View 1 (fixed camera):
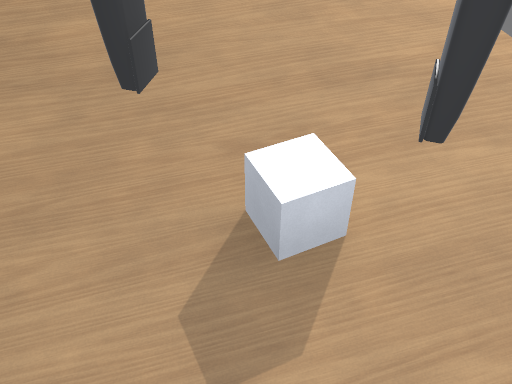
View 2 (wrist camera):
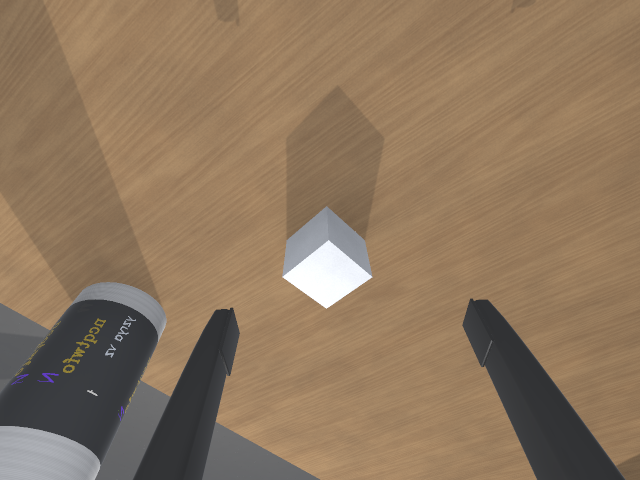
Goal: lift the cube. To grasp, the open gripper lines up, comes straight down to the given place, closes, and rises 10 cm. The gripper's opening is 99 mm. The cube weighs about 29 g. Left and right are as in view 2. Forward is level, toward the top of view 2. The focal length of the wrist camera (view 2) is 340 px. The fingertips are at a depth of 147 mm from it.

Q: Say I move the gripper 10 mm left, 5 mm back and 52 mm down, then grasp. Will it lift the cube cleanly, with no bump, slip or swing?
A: Yes

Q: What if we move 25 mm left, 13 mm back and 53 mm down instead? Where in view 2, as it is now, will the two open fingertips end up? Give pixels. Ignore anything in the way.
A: (214, 266) and (384, 259)

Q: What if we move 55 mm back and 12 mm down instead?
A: (254, 371) and (433, 365)

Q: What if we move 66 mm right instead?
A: (387, 319) and (616, 310)
